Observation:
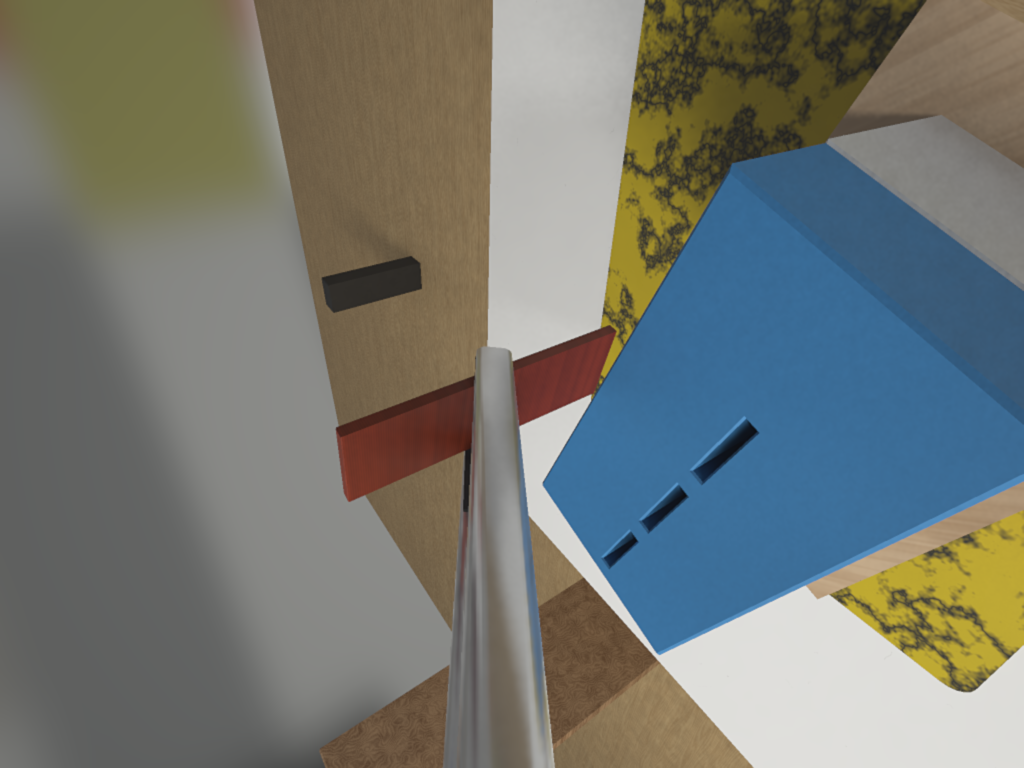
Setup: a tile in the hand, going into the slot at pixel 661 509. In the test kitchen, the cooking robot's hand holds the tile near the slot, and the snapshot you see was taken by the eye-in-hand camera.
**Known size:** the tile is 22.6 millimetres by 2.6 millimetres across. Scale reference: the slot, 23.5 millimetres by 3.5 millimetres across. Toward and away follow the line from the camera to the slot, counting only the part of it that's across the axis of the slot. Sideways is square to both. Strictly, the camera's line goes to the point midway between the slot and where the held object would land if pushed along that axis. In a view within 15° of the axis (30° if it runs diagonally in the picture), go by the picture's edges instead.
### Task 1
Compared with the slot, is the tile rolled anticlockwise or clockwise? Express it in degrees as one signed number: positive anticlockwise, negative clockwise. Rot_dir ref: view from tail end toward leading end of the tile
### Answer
+8
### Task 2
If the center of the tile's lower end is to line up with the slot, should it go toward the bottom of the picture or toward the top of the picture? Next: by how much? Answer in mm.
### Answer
41.5 mm down
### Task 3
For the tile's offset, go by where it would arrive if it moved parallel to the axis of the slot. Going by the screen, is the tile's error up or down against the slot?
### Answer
The error is up on the screen.
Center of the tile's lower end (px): [602, 360]
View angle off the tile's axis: 52°
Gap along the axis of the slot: 2.5 mm
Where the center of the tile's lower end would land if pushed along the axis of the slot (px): [609, 357]
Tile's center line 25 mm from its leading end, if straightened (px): [524, 392]
